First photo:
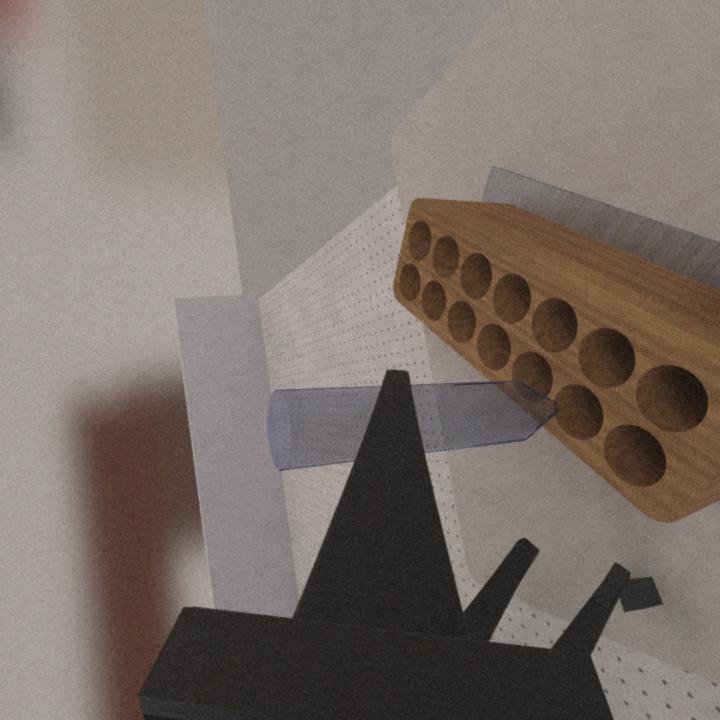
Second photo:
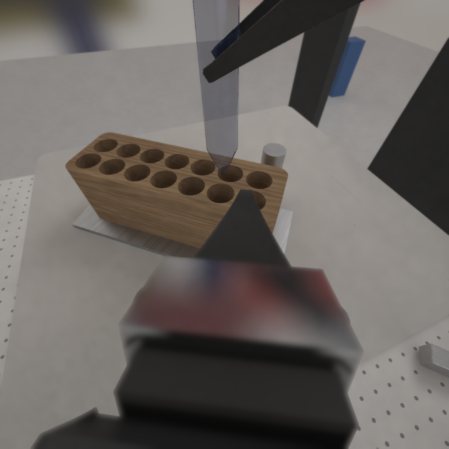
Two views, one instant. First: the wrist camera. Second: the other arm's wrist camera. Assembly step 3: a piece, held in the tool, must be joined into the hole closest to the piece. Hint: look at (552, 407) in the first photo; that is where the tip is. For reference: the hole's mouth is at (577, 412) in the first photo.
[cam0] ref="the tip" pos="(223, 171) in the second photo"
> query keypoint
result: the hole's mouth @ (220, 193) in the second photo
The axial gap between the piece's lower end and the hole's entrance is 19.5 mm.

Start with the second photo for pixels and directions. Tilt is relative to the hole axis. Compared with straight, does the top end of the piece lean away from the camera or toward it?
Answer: away
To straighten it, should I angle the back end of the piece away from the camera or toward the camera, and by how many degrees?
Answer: Toward the camera, 6 degrees
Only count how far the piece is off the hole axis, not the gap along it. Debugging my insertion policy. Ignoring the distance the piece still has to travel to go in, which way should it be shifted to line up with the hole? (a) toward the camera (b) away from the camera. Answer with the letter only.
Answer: a
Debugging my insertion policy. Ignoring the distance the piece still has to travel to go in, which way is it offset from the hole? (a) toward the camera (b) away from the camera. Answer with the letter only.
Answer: b
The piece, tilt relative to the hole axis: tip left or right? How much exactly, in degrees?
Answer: right, 2°
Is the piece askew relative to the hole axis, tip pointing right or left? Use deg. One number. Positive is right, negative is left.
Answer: +2
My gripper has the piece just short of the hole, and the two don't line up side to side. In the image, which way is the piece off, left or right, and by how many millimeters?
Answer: Right, 2.3 mm
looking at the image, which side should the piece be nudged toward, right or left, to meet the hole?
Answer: left
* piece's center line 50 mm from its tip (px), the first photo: (458, 415)
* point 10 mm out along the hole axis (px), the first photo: (561, 415)
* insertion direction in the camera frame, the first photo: [0.88, -0.11, 0.46]
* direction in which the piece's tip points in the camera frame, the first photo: [0.89, -0.01, 0.45]
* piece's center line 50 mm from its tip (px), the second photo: (220, 109)
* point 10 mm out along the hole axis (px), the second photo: (220, 184)
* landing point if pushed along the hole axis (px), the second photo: (223, 188)
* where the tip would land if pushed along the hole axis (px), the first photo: (583, 400)
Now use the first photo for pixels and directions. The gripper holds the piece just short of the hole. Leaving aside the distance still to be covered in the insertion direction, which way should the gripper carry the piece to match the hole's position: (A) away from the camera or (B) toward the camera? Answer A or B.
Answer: A
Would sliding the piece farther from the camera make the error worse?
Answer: No
